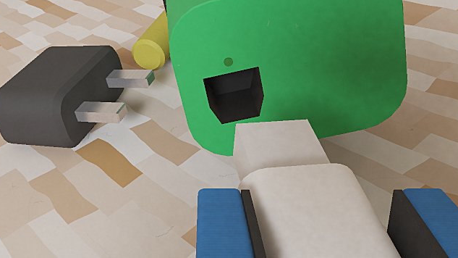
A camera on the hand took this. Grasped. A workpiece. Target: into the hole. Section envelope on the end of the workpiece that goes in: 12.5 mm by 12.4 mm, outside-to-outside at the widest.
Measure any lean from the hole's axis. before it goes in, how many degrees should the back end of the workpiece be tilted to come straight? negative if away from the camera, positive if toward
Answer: +7°
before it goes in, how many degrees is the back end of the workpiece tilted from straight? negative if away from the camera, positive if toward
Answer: -7°
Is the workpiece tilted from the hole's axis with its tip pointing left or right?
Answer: left
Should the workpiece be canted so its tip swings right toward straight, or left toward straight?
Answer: Right
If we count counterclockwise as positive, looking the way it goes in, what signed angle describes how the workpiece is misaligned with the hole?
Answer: -14°
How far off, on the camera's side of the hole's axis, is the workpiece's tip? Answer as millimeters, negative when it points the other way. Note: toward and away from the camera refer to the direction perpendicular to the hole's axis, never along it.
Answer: 5.7
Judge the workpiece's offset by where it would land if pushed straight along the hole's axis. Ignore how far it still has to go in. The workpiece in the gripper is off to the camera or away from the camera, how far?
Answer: To the camera, 5.7 mm.
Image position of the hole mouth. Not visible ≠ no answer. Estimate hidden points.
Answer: [235, 96]
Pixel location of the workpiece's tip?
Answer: [267, 149]
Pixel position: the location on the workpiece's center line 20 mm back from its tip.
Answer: [303, 238]
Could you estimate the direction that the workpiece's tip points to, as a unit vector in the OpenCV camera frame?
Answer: [-0.11, -0.52, 0.84]
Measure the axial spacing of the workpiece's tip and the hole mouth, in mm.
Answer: 29.7 mm
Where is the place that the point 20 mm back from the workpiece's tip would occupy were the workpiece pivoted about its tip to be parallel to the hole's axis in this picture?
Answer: [293, 228]
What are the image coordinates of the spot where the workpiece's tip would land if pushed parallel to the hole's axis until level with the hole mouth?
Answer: [242, 71]
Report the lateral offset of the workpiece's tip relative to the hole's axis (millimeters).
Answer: 6.5 mm
